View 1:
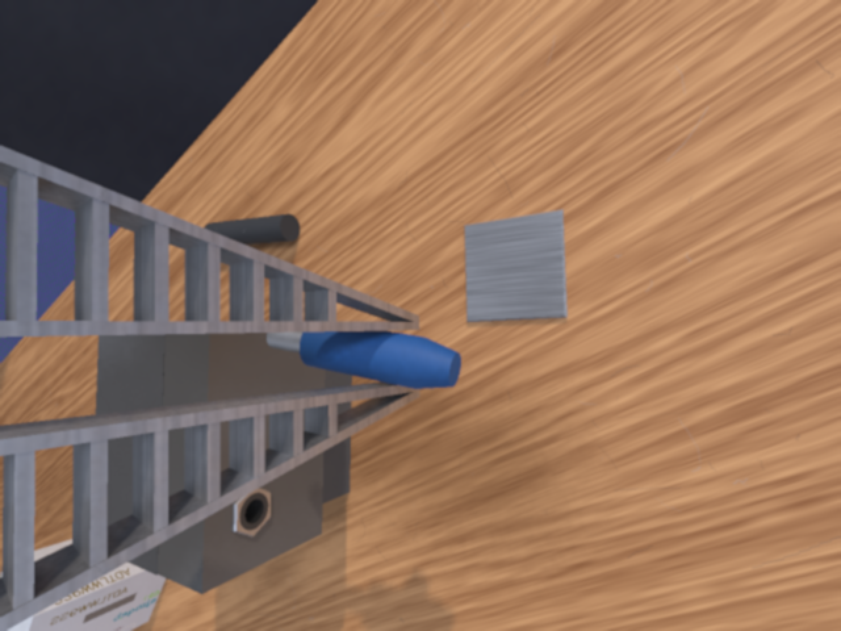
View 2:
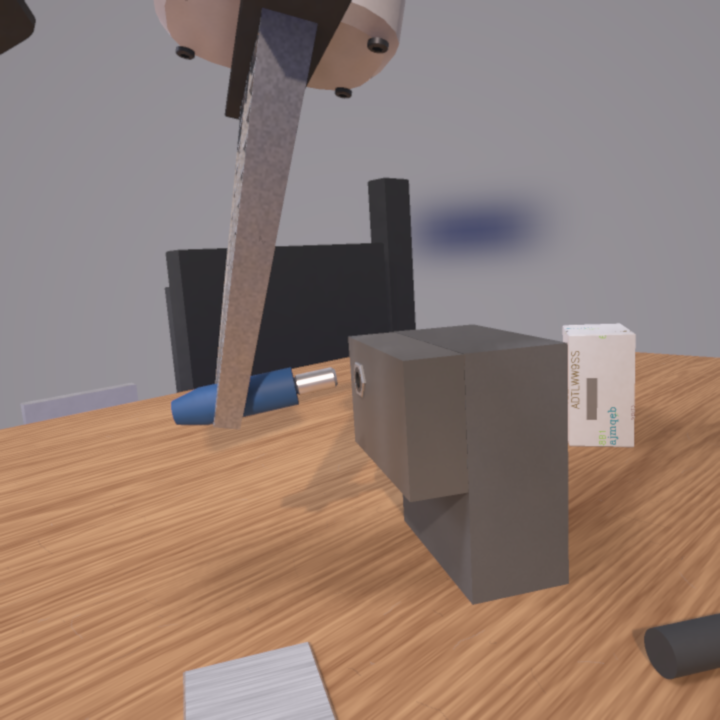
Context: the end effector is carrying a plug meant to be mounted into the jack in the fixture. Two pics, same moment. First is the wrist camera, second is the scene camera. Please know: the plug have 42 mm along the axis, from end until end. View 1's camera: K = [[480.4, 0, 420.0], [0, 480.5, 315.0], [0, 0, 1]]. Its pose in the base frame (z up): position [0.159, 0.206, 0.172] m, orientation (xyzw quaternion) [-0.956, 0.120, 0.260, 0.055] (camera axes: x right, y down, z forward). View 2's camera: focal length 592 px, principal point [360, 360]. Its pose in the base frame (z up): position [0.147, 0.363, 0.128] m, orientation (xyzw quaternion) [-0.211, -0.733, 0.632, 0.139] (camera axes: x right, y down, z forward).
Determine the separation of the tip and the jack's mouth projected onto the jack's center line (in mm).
17
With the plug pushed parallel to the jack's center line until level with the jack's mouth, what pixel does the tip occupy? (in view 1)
[222, 334]
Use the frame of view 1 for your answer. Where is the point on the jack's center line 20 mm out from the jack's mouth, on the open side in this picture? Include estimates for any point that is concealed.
[314, 528]
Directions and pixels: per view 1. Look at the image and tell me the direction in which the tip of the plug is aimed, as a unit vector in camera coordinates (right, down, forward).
[-0.91, -0.14, 0.39]
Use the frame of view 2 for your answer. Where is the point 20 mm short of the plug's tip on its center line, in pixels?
[260, 393]
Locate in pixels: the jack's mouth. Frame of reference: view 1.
[254, 511]
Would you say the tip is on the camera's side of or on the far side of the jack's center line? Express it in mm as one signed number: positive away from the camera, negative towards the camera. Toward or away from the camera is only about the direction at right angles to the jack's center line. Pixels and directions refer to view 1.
-22
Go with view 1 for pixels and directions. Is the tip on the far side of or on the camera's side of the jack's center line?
camera's side
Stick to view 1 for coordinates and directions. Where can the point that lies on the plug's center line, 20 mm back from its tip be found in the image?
[351, 349]
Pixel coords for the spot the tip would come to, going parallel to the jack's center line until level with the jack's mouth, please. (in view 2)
[396, 370]
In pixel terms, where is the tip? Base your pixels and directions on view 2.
[336, 376]
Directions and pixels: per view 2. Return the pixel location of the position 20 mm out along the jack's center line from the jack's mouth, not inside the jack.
[300, 386]
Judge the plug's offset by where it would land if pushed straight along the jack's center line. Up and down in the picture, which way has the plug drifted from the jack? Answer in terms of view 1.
Up
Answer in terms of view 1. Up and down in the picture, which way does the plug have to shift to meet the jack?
Down
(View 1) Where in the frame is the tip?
[272, 334]
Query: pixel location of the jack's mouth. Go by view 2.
[357, 379]
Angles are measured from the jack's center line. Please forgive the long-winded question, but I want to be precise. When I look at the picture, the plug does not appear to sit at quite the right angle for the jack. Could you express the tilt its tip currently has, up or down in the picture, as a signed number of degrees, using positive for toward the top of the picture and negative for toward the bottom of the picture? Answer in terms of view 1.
+6°
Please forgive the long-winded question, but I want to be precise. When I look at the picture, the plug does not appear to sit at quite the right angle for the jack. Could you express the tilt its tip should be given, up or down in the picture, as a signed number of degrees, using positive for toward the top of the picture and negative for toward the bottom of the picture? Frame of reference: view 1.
-6°
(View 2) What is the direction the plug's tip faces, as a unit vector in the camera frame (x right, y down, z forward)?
[0.97, -0.22, 0.08]
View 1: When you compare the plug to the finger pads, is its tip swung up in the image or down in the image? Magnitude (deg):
9 degrees up
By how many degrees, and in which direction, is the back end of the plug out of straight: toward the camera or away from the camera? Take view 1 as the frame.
10°, away from the camera
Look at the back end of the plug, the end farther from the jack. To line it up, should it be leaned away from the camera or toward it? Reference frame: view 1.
Toward it
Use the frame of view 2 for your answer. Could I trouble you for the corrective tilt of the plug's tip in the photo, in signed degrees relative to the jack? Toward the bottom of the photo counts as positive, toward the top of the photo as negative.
+6°
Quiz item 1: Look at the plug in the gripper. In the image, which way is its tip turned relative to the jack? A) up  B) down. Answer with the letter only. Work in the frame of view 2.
A
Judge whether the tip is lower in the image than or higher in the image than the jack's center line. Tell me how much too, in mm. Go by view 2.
2 mm higher
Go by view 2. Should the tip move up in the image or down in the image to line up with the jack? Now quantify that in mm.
2 mm down
